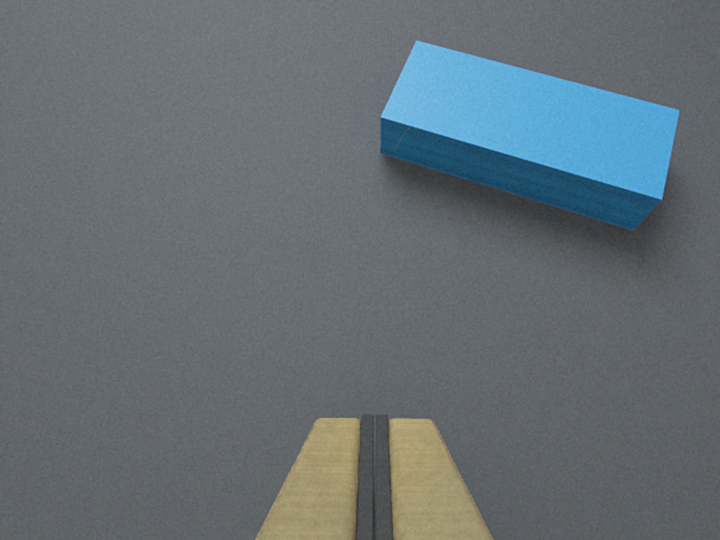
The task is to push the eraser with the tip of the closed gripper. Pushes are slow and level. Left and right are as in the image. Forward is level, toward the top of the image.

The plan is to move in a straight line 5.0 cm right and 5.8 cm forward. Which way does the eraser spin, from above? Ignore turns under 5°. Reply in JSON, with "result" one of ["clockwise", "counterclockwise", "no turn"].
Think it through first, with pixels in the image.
The push goes from (374, 440) to (630, 122).
In the image, it goes mostly up.
The center of mass is at (521, 132). Projected to the push's height, it's at (523, 128).
The push's line passes right of the center of mass.
Pushing up, right of the center of mass, turns it counterclockwise.
Answer: {"result": "counterclockwise"}

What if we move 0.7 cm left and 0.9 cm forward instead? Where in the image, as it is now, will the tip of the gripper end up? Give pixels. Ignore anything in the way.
(326, 380)
